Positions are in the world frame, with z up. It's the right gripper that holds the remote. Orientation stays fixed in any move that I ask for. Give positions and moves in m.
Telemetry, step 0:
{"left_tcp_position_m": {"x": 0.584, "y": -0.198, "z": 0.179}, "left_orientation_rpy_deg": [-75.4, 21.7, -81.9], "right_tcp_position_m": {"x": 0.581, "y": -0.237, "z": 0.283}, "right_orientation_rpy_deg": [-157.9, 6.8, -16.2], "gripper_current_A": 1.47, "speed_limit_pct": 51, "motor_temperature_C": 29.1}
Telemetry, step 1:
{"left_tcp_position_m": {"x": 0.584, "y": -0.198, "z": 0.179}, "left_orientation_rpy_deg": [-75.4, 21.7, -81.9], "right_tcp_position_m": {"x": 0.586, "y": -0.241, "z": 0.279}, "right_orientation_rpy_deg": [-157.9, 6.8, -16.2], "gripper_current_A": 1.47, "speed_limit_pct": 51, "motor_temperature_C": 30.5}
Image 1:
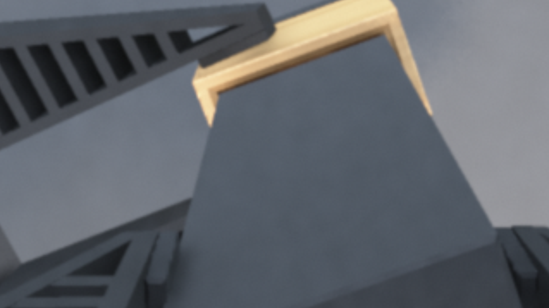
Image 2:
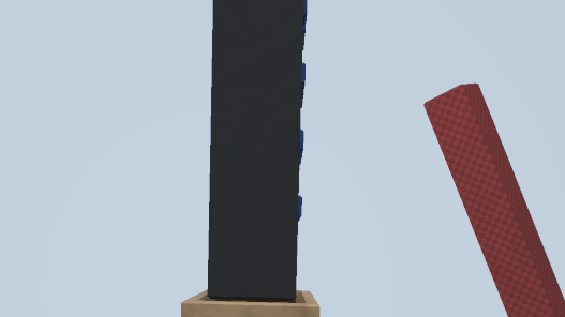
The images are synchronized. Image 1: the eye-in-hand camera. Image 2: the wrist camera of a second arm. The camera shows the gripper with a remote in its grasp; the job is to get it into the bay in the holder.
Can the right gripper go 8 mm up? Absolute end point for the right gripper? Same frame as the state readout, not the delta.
{"x": 0.586, "y": -0.241, "z": 0.287}
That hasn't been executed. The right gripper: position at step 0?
{"x": 0.581, "y": -0.237, "z": 0.283}
